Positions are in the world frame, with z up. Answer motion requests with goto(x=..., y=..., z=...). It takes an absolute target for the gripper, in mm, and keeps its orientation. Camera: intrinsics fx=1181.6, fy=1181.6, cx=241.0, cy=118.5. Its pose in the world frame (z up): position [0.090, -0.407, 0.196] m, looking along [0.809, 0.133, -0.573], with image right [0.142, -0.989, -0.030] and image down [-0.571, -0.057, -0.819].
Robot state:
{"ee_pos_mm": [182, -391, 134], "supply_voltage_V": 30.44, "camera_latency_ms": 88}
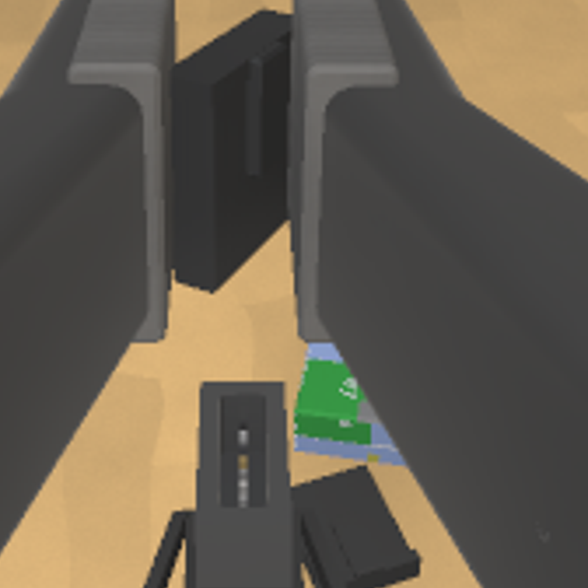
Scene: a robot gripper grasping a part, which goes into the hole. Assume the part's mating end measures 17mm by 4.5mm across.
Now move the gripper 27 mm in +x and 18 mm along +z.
goto(x=209, y=-391, z=152)
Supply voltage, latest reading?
30.44 V
